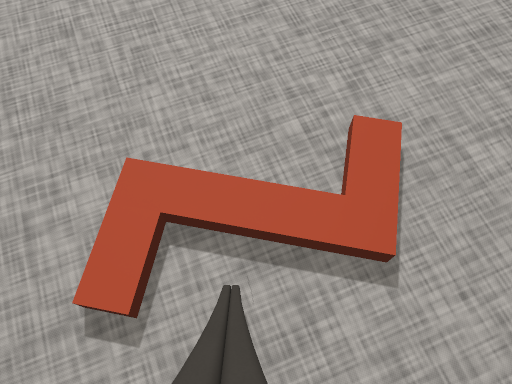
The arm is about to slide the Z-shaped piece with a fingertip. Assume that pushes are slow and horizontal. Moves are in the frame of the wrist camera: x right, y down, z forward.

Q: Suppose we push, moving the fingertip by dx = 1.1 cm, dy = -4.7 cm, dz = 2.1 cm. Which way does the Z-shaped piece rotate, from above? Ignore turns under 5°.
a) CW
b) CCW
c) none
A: c
